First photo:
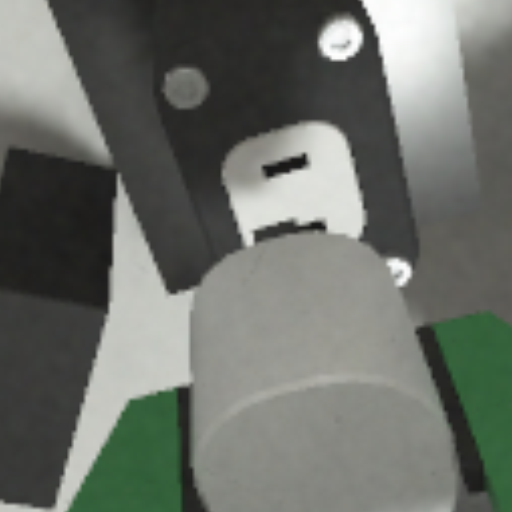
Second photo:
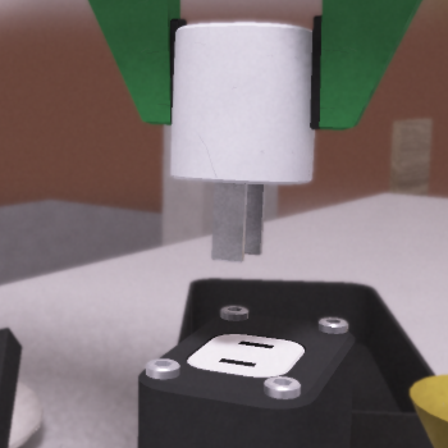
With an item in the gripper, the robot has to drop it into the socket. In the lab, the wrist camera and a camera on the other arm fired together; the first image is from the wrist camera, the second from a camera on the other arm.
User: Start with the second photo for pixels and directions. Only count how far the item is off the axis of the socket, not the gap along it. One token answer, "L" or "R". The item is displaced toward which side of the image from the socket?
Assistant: L

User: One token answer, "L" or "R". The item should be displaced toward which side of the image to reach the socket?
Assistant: R

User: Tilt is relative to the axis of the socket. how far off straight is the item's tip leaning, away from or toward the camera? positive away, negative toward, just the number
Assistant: -4°

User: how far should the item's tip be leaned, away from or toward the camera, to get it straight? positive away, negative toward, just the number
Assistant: +4°

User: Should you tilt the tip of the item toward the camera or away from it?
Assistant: away

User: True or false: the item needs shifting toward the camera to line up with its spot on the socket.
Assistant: True
